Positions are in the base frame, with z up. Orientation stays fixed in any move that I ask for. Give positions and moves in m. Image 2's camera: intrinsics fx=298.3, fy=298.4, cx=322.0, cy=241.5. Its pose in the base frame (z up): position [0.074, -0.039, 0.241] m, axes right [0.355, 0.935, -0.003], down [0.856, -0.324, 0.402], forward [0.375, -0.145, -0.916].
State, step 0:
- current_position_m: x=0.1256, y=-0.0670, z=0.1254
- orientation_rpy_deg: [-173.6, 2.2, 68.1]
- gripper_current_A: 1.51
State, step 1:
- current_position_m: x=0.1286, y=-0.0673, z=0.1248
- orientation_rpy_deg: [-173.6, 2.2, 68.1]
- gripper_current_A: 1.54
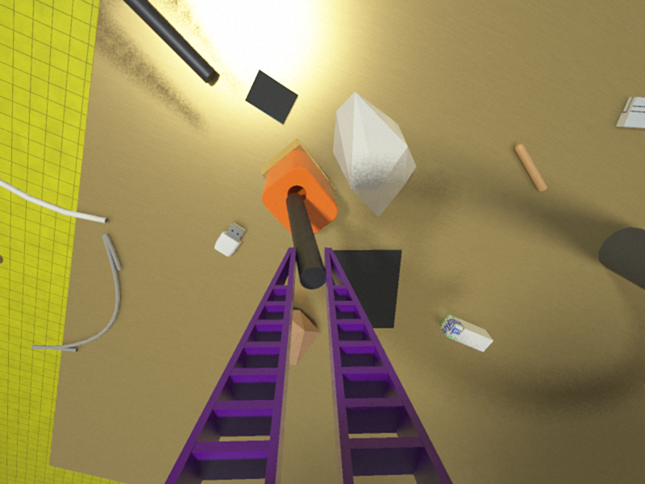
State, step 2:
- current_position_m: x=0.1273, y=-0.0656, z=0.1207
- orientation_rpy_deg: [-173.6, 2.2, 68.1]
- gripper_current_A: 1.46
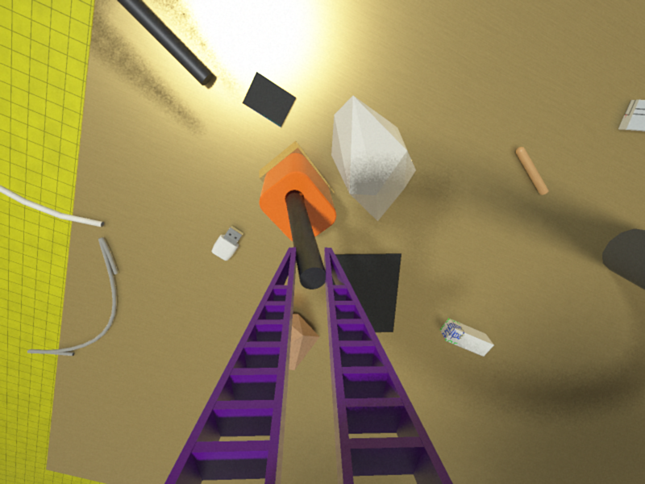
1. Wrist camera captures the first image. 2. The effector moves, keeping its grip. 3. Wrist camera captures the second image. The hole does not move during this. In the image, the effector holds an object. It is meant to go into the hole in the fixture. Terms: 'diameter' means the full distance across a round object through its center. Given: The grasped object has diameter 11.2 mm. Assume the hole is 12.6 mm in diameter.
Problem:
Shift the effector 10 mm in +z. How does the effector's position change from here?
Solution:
x=0.0000, y=0.0000, z=0.0100
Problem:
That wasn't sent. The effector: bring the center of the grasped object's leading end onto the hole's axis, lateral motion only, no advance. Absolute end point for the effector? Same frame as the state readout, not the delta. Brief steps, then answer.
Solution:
Now at x=0.1273, y=-0.0656, z=0.1207
Move by x=-0.0003, y=0.0002, z=0.0000
x: 0.1273 - 0.0003 = 0.1270
y: -0.0656 + 0.0002 = -0.0654
z: 0.1207 + 0.0000 = 0.1207
Answer: x=0.1270, y=-0.0654, z=0.1207
